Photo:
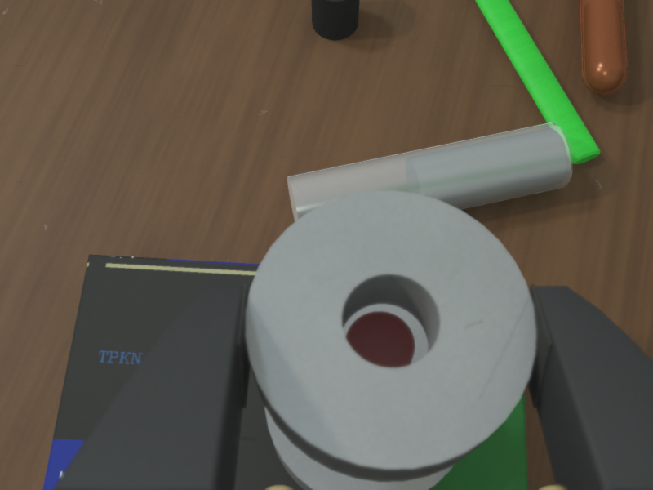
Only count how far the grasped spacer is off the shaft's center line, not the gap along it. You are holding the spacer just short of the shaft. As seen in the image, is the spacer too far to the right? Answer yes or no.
Yes
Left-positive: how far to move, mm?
1 mm
